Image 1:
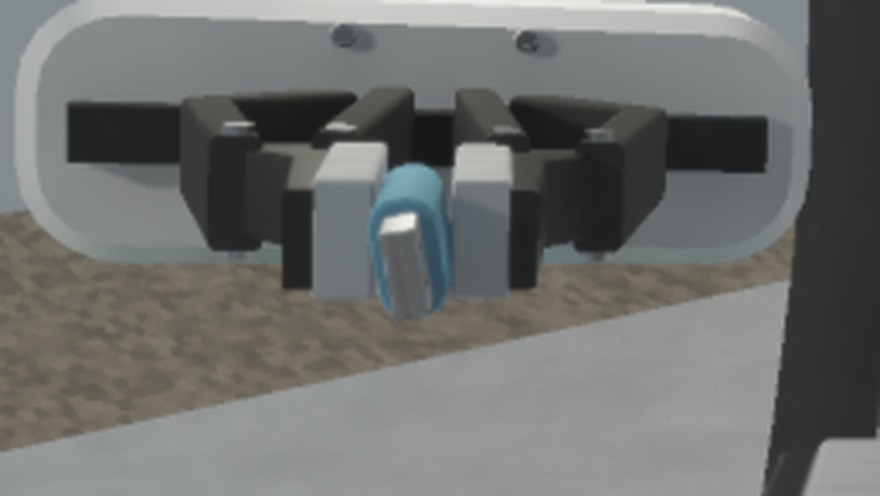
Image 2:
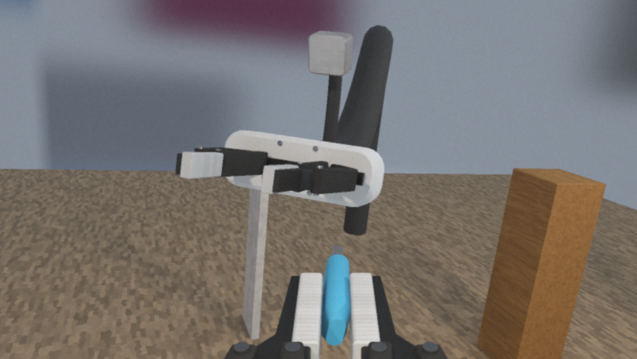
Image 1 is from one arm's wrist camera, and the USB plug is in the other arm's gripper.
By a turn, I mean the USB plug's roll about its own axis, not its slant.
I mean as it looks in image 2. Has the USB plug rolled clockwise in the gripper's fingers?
Yes
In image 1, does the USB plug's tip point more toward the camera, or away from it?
Toward
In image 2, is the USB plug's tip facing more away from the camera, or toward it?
Away
